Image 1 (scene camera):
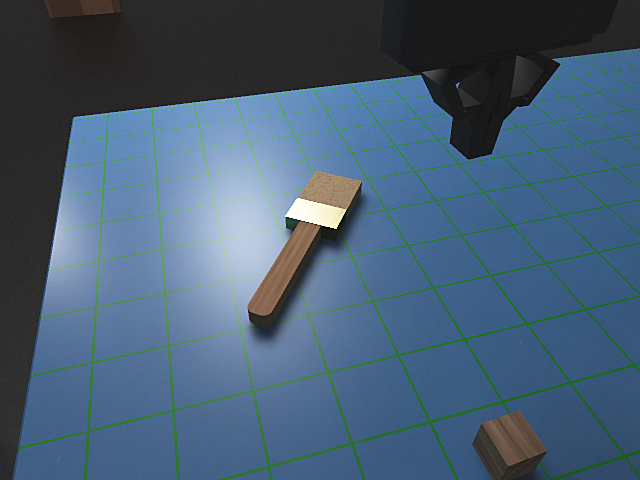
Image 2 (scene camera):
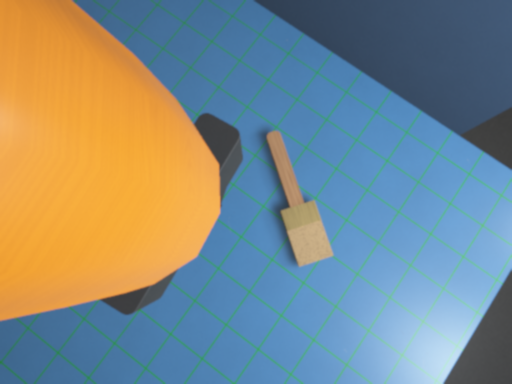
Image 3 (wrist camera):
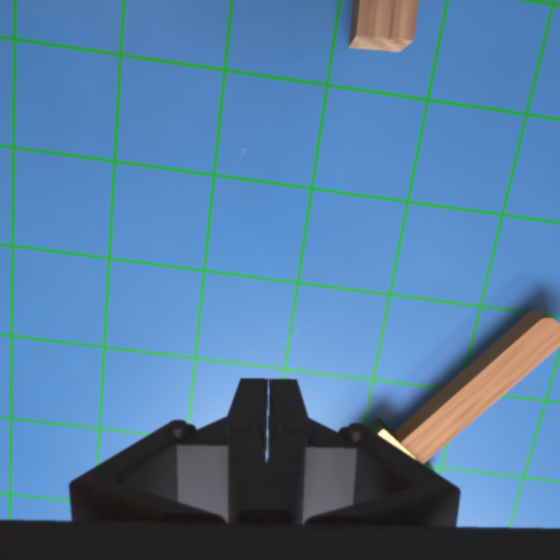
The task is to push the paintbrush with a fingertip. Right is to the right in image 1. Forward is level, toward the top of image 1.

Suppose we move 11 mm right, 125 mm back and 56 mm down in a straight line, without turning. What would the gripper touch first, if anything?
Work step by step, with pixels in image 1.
Path of the gripper's tip: [470, 148] to [524, 378]
Height above the table: 109 mm to 53 mm
Nothing is in the way.
Answer: Nothing
